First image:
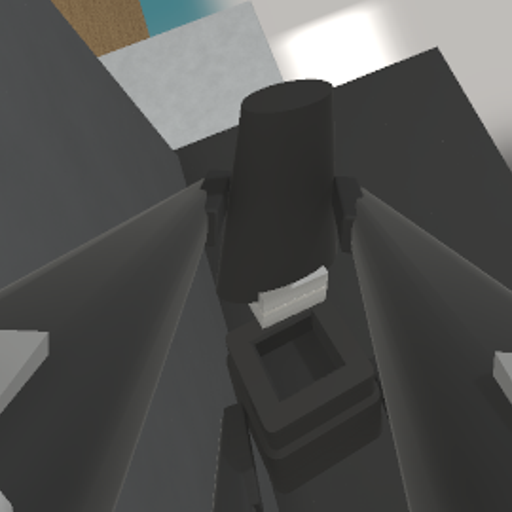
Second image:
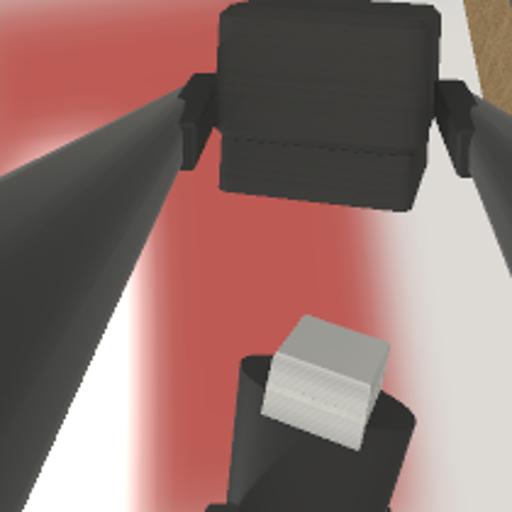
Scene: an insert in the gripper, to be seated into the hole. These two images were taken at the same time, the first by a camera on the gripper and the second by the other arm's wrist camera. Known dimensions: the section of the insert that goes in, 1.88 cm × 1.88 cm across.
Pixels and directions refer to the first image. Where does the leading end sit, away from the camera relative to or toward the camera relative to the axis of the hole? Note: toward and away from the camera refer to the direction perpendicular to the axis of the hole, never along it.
Toward
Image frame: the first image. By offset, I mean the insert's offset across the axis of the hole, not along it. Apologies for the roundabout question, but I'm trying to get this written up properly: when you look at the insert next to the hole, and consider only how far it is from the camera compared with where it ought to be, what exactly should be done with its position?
Move it farther from the camera
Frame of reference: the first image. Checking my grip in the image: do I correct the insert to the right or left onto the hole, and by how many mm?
Right, 2 mm
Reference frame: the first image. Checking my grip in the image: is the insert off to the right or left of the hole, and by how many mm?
Left, 2 mm
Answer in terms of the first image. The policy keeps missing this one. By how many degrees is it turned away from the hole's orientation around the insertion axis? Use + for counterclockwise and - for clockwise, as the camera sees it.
3°
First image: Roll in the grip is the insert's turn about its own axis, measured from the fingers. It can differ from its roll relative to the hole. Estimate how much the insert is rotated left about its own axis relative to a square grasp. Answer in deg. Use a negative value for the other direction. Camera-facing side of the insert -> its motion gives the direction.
-31
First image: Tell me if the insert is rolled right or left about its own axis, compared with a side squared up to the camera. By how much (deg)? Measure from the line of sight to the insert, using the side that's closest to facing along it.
Right, 31°
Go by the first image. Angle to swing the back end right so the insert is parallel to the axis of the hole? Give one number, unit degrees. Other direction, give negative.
-9
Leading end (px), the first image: [277, 289]
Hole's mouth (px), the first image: [296, 353]
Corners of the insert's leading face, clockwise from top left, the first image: [233, 278], [290, 255], [322, 301], [263, 328]
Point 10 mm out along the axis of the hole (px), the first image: [293, 332]
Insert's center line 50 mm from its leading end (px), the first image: [285, 142]
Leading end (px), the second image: [335, 346]
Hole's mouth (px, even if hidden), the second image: [331, 174]
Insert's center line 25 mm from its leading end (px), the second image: [308, 477]
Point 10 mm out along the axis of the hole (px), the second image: [328, 225]
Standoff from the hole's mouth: 32 mm
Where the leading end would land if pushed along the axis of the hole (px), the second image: [343, 177]
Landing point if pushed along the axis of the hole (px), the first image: [290, 360]
